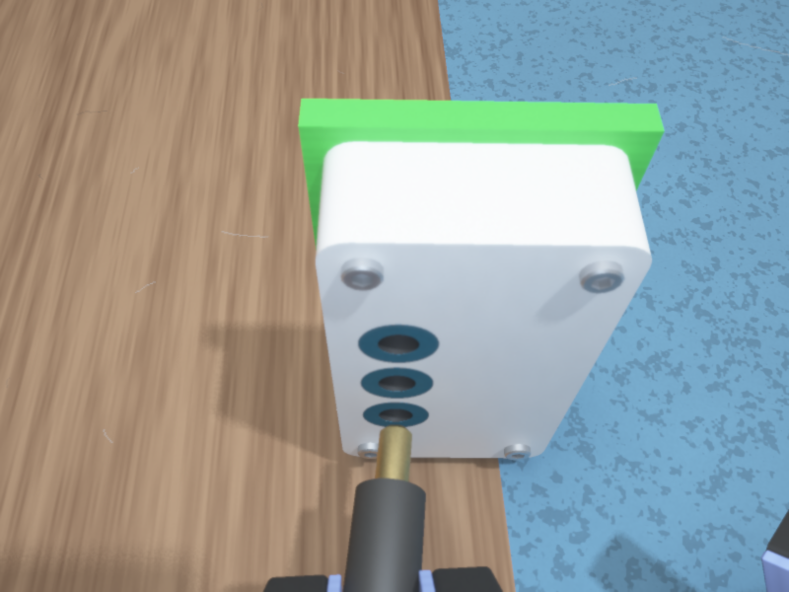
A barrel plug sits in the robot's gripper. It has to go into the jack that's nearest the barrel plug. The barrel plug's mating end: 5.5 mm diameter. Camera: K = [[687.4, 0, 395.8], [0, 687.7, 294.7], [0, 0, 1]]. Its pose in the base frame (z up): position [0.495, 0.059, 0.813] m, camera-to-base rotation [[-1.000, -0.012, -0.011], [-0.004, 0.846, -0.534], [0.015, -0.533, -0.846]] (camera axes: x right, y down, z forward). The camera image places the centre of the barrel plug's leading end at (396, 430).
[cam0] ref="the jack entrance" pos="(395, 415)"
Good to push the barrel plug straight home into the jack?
No. Swing the barrel plug's back end 4.4° right and 6.4° farther from the camera, pivoting on its leading end. Shift the barrel plug 3.2 mm farther from the camera. Then guide it straight in.
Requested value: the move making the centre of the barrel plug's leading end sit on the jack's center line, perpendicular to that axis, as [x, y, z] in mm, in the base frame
[0.0, 0.0, -3.2]
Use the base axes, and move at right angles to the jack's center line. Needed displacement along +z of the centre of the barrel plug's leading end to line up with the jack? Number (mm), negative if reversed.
-3.2
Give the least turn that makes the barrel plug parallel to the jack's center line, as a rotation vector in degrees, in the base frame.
[-6, 0, 5]
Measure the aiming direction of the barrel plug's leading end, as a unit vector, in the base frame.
[-0.08, -0.99, -0.11]
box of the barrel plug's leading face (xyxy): [385, 424, 407, 435]
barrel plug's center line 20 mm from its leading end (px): (385, 550)
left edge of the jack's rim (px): (378, 415)
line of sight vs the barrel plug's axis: 62.5°
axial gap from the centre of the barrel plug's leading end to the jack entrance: 4.0 mm
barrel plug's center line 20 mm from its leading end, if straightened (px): (395, 555)
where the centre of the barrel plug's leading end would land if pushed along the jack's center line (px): (396, 407)
